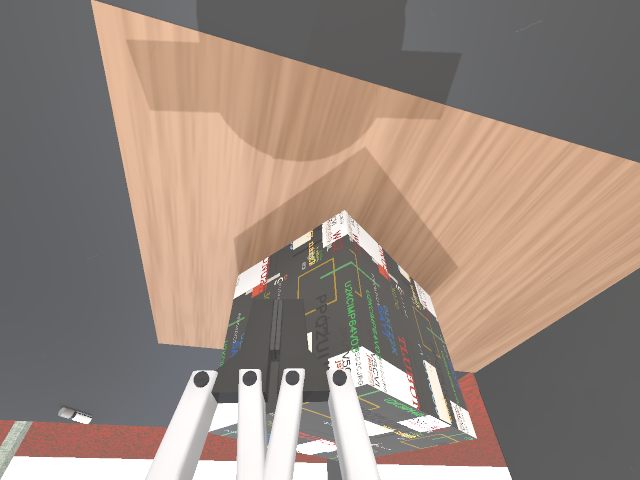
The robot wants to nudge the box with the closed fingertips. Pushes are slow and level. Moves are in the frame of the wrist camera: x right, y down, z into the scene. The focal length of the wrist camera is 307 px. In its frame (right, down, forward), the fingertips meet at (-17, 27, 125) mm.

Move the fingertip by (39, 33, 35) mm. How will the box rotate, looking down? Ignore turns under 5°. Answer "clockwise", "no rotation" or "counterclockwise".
clockwise

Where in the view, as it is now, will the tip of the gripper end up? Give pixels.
(363, 355)

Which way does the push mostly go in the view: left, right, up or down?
right

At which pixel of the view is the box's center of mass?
(344, 348)

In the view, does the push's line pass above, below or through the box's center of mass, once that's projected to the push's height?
Above it

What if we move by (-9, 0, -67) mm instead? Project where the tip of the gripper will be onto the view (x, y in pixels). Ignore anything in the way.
(186, 382)

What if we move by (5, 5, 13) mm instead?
(294, 311)

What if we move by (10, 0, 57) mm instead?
(309, 285)

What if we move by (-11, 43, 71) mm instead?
(276, 350)

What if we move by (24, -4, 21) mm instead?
(335, 289)

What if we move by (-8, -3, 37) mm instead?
(273, 284)

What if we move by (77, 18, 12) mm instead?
(454, 340)
